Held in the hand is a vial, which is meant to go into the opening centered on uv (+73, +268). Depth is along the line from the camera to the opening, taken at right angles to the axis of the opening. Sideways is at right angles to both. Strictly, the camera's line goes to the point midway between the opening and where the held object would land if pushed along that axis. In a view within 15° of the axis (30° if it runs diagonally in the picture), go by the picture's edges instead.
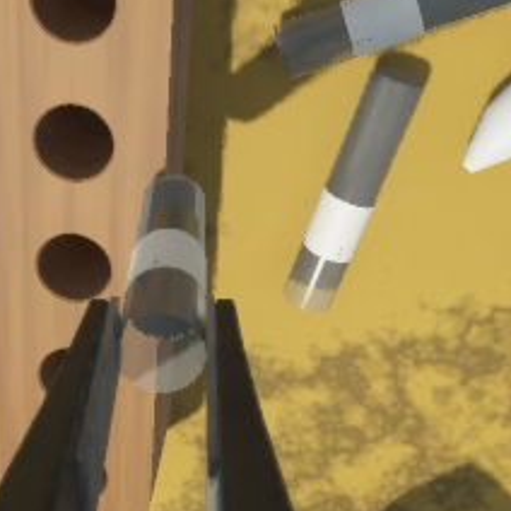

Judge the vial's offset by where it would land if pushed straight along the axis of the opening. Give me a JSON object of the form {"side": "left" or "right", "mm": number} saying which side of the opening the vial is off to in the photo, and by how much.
{"side": "right", "mm": 12}

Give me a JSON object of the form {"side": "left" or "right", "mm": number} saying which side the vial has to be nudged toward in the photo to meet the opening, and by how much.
{"side": "left", "mm": 12}

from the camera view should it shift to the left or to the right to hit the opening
to the left

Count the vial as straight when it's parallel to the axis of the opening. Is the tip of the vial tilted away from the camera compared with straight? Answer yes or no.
yes

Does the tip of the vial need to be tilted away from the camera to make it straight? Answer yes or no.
no

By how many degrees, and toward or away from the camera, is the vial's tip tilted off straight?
5.0 degrees, away from the camera.

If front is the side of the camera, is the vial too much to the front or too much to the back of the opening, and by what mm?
Too much to the front, 22 mm.

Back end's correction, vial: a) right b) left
b
